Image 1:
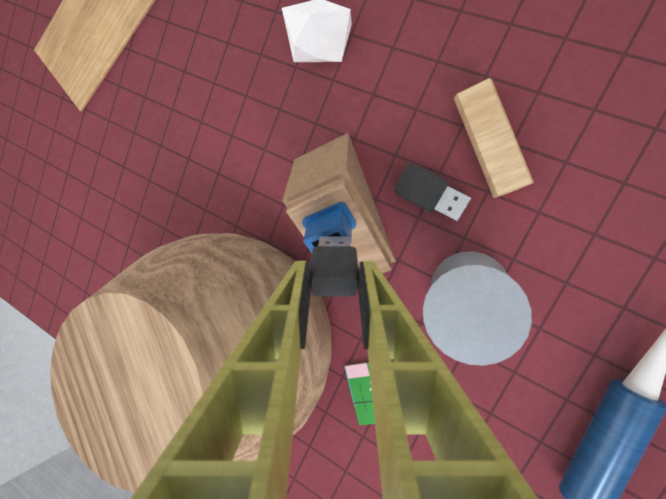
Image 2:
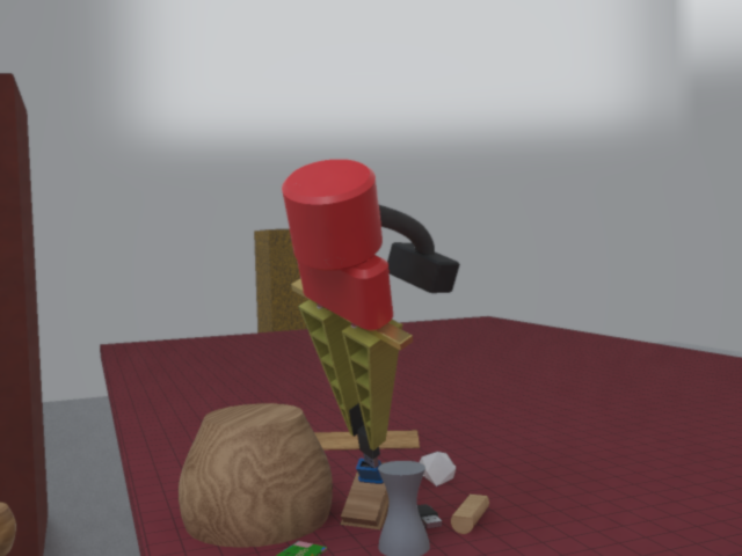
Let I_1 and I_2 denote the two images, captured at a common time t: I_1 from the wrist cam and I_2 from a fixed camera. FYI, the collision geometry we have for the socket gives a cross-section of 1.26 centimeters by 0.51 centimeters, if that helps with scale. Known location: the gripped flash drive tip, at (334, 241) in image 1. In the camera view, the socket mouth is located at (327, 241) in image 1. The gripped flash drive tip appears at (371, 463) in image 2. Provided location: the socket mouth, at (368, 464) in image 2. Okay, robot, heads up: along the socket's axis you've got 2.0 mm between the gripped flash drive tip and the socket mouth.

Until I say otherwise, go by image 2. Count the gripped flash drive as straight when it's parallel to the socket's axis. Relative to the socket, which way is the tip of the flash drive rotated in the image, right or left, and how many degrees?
Left, 10 degrees
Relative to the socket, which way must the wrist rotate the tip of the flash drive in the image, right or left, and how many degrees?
Right, 10 degrees
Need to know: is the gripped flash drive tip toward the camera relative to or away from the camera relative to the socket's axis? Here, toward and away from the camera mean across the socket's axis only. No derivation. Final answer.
Toward
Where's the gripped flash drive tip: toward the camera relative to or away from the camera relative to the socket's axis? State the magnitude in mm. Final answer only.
1.9 mm toward
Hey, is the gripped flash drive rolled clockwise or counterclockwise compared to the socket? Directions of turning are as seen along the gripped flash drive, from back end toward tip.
Clockwise
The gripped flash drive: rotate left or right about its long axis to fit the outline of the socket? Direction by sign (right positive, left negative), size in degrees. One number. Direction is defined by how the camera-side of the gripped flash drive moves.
28
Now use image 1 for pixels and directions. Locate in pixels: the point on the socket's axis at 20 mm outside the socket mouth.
(324, 274)
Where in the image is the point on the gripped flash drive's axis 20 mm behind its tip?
(334, 266)
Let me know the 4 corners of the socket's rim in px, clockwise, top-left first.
(311, 242), (338, 231), (344, 240), (317, 251)
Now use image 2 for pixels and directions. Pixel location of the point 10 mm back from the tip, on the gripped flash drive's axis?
(370, 453)
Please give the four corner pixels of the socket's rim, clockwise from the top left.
(361, 461), (376, 462), (374, 468), (359, 466)
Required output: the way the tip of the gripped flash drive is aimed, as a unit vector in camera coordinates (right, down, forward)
[0.11, 0.83, 0.55]
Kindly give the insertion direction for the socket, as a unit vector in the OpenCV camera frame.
[0.26, 0.75, 0.60]
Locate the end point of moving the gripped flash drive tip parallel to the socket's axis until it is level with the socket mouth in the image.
(372, 464)
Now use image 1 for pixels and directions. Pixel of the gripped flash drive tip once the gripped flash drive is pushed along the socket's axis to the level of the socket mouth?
(334, 238)
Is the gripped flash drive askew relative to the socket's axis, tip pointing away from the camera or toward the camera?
Away
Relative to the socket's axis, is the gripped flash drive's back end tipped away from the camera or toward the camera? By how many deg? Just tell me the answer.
10 degrees toward
